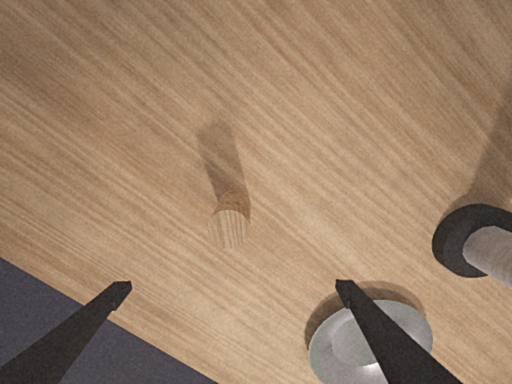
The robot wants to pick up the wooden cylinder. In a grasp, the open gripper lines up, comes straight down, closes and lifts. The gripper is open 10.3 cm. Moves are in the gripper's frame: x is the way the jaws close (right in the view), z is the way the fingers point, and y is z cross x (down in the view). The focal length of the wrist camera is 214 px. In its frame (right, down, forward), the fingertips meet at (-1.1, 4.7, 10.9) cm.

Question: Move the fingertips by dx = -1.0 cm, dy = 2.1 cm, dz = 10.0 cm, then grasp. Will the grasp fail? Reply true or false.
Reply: true

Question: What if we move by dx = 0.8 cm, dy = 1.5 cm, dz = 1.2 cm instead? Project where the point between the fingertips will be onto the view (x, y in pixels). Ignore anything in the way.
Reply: (250, 290)
